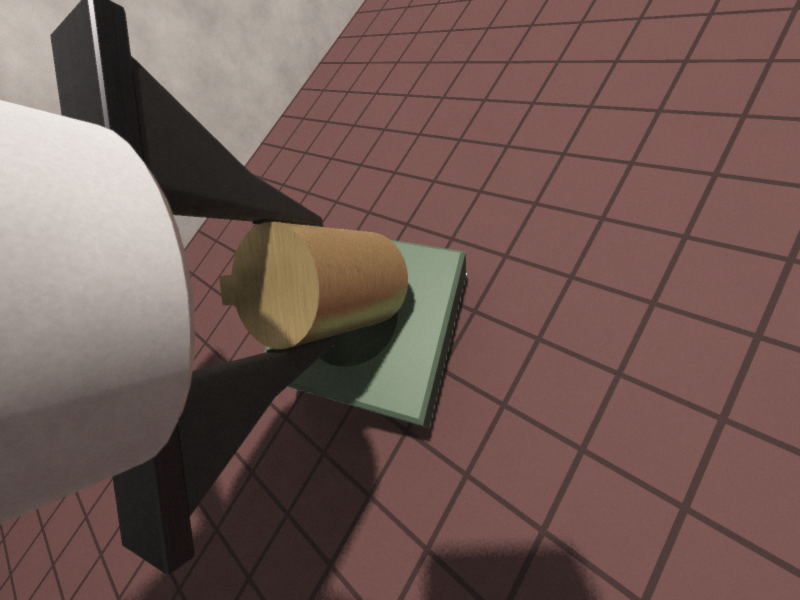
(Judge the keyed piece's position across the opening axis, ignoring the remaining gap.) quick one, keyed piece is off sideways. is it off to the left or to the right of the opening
to the right
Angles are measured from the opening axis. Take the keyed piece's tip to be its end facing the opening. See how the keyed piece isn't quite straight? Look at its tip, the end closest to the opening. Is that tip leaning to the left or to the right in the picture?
Right
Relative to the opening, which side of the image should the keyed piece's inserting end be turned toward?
Left
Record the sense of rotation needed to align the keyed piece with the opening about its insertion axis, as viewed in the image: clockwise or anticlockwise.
clockwise
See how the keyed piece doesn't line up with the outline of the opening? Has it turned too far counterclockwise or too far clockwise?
counterclockwise
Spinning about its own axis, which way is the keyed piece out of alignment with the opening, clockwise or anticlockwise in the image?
It's out anticlockwise.
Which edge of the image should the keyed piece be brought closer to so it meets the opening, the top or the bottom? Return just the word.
bottom
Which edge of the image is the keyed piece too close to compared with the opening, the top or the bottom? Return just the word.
top
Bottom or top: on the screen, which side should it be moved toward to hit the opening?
bottom
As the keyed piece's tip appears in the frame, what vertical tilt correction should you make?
Tip tilted down
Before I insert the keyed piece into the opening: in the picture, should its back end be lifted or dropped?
Lifted
